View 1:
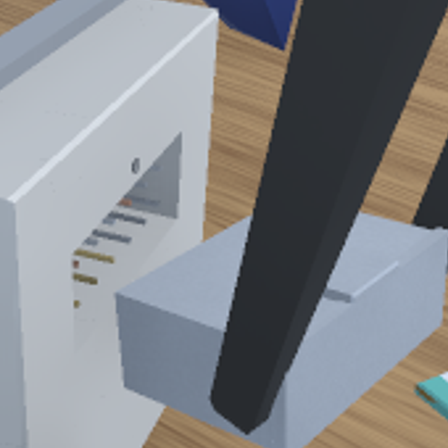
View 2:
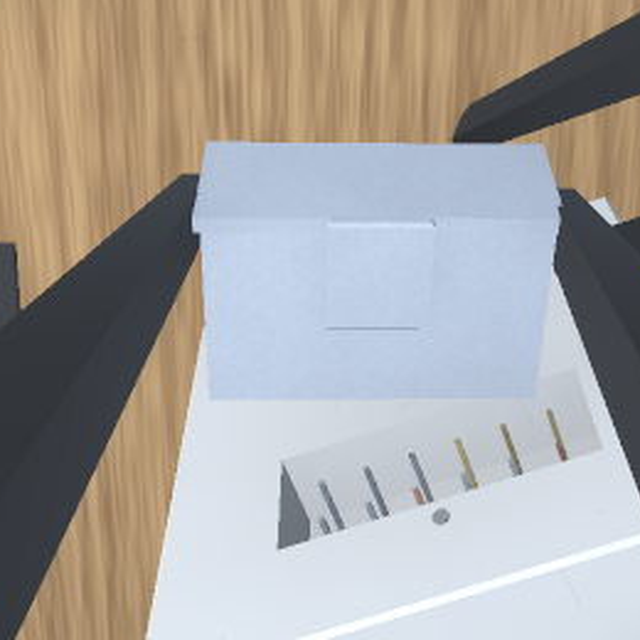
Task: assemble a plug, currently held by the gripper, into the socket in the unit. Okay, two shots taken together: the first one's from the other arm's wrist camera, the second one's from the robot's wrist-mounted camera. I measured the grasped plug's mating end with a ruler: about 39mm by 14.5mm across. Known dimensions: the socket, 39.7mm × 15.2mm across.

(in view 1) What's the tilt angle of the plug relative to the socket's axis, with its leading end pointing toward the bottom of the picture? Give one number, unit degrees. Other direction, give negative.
-4
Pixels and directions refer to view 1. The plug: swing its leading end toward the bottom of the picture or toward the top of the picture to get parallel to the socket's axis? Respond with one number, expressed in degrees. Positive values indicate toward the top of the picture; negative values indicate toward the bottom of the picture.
-4
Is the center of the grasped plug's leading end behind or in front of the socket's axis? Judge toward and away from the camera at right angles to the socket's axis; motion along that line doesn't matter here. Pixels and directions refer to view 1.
behind
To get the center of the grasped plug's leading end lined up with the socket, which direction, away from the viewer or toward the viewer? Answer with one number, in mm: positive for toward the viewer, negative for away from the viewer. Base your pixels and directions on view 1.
+8
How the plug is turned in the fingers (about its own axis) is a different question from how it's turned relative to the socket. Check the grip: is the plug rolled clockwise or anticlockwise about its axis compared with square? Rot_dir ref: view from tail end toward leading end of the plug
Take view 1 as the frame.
anticlockwise
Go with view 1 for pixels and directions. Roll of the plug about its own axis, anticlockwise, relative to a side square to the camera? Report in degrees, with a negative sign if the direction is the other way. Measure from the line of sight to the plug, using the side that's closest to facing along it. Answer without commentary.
+34
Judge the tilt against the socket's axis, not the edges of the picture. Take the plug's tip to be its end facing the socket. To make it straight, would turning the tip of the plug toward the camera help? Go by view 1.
Yes
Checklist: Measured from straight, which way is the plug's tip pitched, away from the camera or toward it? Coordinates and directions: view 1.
The tip is pitched 21° away from the camera.
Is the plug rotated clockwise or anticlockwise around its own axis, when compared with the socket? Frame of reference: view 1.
clockwise
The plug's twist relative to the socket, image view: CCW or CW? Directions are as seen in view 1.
CW
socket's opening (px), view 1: x=132, y=234
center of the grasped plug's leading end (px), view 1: x=209, y=284
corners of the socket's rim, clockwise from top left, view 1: x=182, y=129, x=177, y=219, x=74, y=356, x=72, y=254
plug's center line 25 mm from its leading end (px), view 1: x=360, y=333
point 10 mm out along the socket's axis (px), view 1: x=201, y=249
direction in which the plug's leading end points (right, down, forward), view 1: [-0.79, -0.29, 0.55]
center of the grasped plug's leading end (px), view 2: x=371, y=358
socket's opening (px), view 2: x=432, y=454
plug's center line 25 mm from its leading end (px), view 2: x=378, y=194
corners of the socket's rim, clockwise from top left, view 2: x=282, y=460, x=575, y=367, x=603, y=449, x=277, y=550
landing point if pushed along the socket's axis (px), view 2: x=397, y=422
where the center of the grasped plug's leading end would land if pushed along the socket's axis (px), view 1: x=141, y=268
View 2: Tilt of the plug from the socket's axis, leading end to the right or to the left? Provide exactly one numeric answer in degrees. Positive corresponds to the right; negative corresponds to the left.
-18
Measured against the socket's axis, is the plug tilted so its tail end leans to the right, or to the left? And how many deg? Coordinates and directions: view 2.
right, 18°
